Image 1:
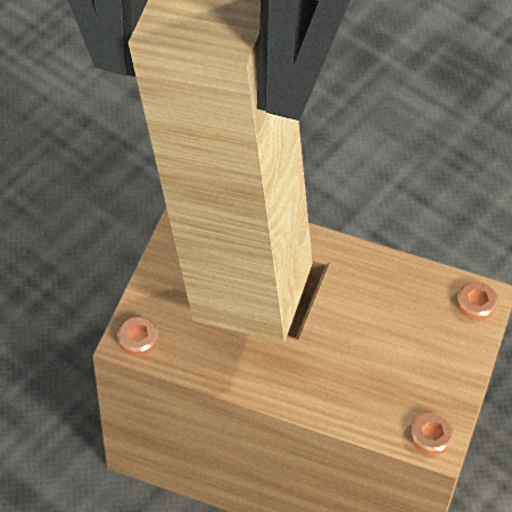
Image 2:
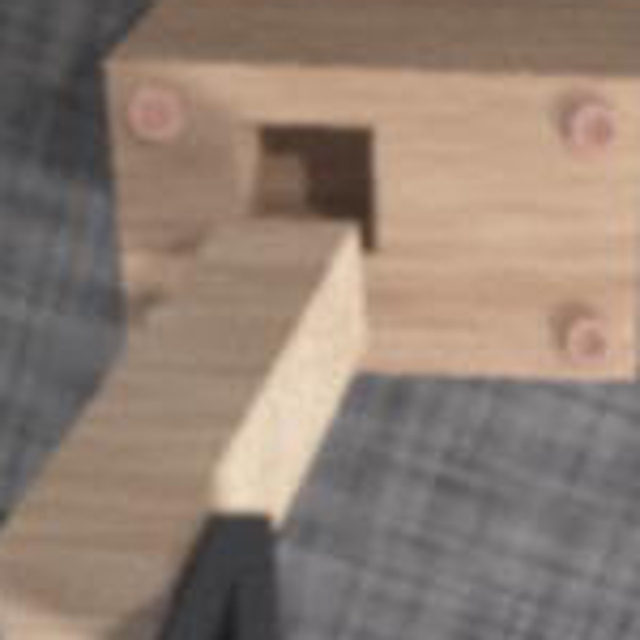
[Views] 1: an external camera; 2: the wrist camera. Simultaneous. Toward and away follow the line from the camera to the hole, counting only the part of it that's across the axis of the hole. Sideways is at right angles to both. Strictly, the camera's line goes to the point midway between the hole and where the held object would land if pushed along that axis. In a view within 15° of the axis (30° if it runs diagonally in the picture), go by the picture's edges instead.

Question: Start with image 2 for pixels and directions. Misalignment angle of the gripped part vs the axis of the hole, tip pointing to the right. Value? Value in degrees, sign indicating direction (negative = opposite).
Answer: 3

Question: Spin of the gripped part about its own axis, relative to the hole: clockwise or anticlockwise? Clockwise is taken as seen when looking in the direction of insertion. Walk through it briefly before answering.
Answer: Across its tip, its midline runs from [229, 279] to [360, 284]
Matched to the hole, that would run from [229, 277] to [361, 287]
So it's rolled about 2° anticlockwise
Answer: Anticlockwise

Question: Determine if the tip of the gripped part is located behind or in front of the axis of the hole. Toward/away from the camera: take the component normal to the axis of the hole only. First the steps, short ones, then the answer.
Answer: Image 2: tip at [295, 282], hole at [305, 189]
Image 1: tip at [253, 291], hole at [267, 285]
Let g be the gap along the axis, d the offset away from image 2's camera, and s the offset to the right in image 2
s ≈ 3.1 mm
In image 2 it looks 9.8 mm out along the axis: 0.37 g + 0.93 d - 0.02 s = 9.8
In image 1 it looks -1.2 mm out along the axis: 0.54 g - 0.63 d - 0.55 s = -1.2
Solving: g = 9.1 mm, d = 7.0 mm
Answer: Behind

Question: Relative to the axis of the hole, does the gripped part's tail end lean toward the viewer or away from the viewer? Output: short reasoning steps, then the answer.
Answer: If it were straight, the gripped part would be seen about 25° from end-on
It's seen about 30° from end-on
Its tail end leans 30 - 25 = 5° away from the viewer, so its tip points toward the viewer
Answer: Away

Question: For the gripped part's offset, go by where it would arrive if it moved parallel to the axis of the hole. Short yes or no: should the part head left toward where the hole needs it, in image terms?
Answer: Yes

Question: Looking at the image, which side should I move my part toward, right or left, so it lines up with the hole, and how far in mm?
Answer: Left, 3.1 mm

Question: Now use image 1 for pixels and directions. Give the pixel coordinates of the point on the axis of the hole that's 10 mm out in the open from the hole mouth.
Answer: [269, 251]

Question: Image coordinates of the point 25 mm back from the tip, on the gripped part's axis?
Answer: [238, 201]

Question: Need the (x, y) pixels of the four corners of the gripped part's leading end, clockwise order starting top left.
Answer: [223, 243], [312, 263], [284, 342], [193, 320]

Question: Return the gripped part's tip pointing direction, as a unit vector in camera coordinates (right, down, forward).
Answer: [0.12, 0.53, 0.84]

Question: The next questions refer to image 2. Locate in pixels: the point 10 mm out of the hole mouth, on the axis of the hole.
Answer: [290, 220]

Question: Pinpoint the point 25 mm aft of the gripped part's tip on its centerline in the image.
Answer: [231, 390]

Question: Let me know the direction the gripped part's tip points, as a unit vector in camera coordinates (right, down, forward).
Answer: [0.09, -0.48, 0.87]

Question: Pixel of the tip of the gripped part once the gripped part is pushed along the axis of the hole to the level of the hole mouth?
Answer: [307, 251]

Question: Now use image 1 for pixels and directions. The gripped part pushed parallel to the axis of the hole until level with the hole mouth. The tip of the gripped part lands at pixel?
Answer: [251, 322]

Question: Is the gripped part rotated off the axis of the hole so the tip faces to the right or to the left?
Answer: Right

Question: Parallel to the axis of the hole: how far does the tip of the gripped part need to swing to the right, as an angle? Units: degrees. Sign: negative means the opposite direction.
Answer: -6
